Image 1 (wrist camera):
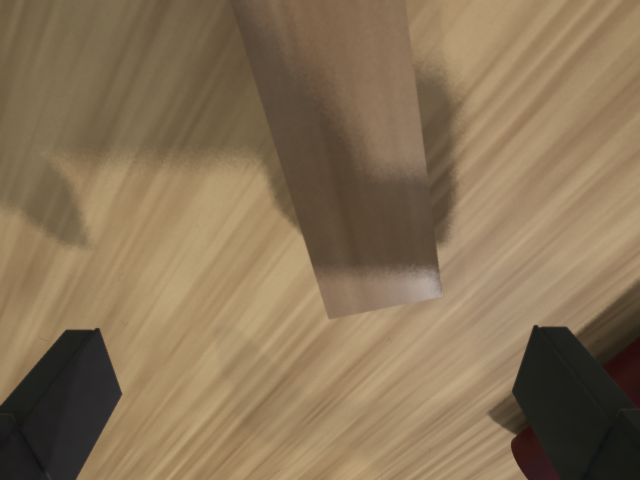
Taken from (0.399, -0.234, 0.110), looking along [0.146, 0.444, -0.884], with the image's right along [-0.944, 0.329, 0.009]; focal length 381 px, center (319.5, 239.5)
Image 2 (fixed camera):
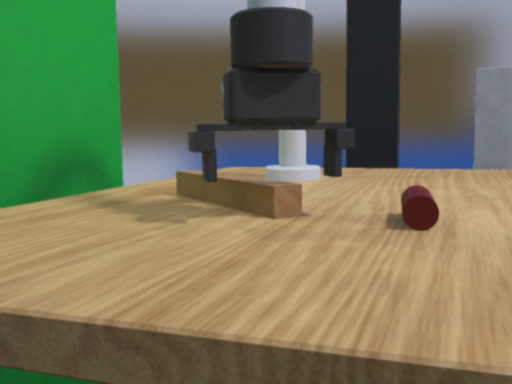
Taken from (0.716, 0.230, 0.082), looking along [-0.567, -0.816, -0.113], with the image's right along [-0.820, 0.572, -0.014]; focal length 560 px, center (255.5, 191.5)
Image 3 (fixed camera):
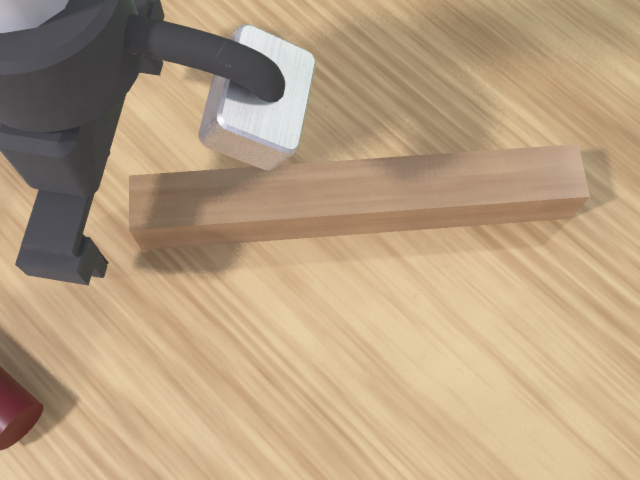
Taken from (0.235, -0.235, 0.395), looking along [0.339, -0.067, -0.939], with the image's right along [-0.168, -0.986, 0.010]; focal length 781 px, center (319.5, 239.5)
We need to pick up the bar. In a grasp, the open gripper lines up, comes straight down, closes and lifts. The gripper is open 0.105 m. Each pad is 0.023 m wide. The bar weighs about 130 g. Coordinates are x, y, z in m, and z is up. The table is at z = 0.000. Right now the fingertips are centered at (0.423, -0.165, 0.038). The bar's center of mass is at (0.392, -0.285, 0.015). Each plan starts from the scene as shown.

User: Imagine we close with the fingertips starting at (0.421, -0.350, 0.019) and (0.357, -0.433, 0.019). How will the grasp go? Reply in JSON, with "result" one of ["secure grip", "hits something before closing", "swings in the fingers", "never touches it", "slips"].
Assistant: {"result": "slips"}

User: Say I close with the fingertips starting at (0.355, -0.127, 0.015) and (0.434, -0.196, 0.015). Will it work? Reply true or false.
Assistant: false

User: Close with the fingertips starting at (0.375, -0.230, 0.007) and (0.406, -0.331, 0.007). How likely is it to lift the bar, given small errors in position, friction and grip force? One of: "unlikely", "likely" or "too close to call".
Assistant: unlikely

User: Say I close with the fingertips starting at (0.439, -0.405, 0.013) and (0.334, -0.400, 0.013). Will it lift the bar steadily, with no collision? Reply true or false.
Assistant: true

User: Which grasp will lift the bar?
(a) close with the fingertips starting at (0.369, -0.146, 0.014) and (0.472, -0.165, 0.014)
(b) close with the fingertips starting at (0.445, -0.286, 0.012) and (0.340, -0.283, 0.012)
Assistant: (b)

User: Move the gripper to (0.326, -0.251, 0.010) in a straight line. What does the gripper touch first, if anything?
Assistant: The bar

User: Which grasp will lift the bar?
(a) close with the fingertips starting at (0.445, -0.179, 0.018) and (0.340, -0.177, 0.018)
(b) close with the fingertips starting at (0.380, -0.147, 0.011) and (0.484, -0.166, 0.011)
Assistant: (a)

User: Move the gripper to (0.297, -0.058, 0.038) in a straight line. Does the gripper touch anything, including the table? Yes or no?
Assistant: No

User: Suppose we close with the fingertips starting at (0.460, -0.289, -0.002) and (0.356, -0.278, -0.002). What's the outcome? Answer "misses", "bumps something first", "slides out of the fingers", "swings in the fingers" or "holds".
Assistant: bumps something first

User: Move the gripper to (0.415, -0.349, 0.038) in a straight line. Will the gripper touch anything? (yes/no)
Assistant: no
